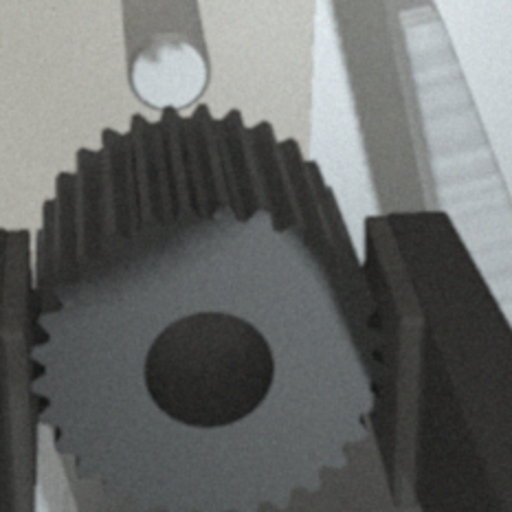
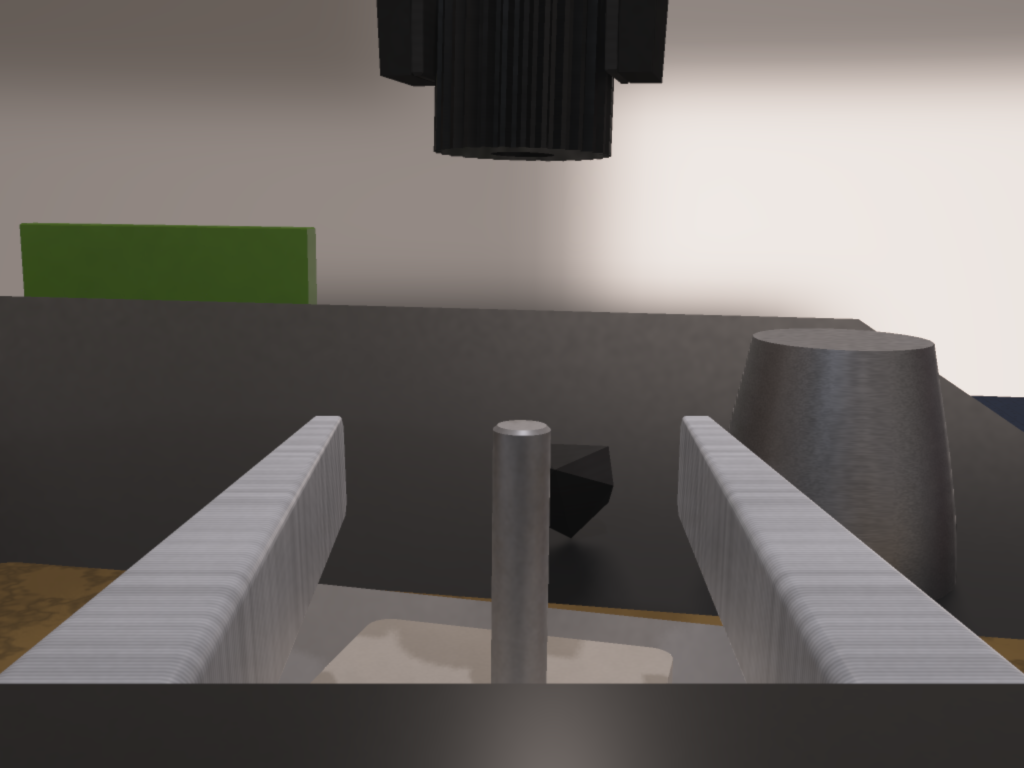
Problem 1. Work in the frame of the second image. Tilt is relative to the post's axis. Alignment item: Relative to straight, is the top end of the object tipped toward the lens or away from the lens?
The top end is tipped 2° away from the lens.
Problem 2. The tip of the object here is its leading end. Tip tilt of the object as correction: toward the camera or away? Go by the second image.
As correction, the tip should be tilted 2° away from the camera.
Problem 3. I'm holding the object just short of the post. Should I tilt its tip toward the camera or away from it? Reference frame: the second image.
Away from the camera.
